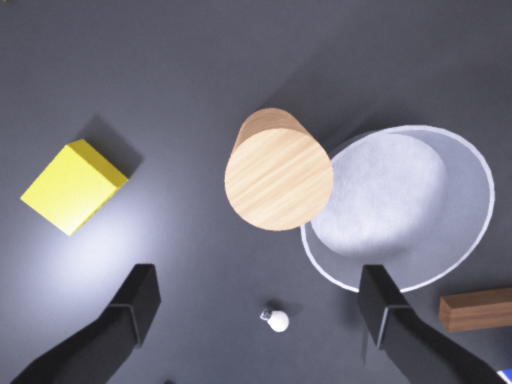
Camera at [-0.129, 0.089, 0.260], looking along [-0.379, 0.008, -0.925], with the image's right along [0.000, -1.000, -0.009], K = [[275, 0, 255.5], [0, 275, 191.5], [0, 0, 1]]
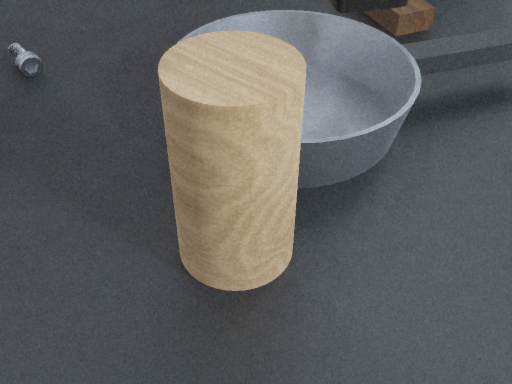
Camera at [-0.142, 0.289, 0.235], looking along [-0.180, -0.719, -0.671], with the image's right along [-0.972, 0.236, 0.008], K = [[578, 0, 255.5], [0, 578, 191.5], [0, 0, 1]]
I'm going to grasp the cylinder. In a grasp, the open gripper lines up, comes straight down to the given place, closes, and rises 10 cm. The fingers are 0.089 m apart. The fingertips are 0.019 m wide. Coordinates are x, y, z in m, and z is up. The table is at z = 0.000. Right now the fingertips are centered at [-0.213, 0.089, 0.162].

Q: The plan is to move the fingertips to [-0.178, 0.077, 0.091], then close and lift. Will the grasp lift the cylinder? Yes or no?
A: Yes

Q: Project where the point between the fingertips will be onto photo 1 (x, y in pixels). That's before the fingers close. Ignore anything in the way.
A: [277, 163]

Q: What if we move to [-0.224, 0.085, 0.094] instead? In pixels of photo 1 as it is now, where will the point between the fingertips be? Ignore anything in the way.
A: [265, 228]

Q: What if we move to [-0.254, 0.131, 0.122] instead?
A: [192, 290]

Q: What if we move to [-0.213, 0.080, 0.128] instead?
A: [274, 241]

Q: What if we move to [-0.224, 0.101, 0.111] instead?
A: [239, 242]

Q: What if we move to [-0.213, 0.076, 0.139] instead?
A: [284, 253]

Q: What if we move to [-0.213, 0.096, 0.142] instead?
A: [245, 256]

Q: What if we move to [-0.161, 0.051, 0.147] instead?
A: [348, 161]
